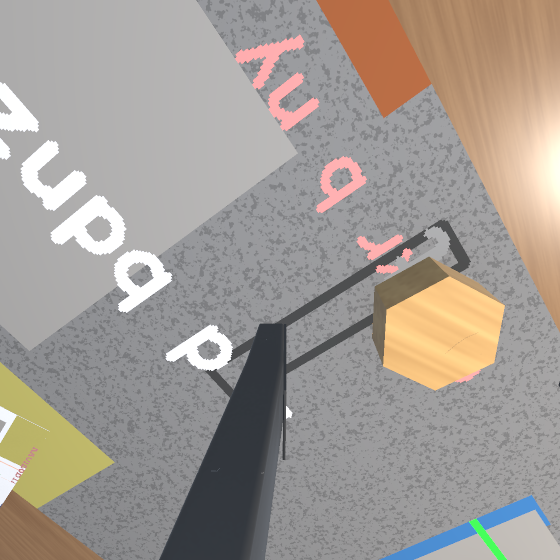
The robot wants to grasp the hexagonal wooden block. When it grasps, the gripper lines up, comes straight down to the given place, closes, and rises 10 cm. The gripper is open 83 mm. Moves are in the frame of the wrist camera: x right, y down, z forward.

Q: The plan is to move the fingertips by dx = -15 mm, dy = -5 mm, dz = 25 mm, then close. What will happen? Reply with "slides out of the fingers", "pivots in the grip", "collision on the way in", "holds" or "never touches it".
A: collision on the way in

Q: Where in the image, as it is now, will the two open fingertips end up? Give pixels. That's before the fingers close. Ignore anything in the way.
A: (243, 328) and (474, 331)
